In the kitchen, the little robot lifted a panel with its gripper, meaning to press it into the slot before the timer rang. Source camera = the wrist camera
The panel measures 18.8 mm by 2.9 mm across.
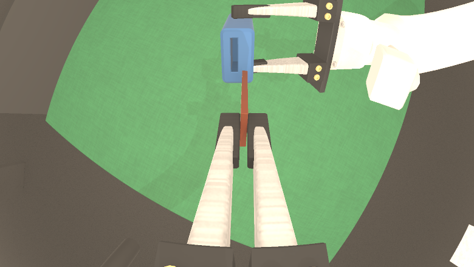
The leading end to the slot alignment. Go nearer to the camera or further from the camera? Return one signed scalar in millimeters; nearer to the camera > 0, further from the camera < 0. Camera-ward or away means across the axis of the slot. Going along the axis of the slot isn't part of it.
17.8
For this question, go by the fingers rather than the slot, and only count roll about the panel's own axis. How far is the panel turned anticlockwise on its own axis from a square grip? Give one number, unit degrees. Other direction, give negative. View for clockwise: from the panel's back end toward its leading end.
-1.7
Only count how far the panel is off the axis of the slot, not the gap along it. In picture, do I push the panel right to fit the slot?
No
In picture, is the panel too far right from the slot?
Yes
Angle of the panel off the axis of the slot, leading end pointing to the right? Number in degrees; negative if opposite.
-0.1
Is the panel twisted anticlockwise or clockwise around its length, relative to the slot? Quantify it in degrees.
1.7° clockwise
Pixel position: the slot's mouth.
(234, 55)
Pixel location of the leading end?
(244, 85)
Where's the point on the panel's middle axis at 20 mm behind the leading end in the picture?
(243, 104)
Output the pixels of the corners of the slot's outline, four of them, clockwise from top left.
(230, 38), (237, 38), (237, 72), (231, 72)
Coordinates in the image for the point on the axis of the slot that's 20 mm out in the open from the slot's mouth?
(232, 71)
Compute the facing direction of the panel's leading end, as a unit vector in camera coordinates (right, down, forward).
[0.01, -0.66, 0.75]
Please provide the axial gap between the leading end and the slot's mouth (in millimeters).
0.2
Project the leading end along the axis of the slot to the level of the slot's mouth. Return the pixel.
(244, 85)
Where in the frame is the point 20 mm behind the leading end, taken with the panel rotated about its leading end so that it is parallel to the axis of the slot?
(243, 104)
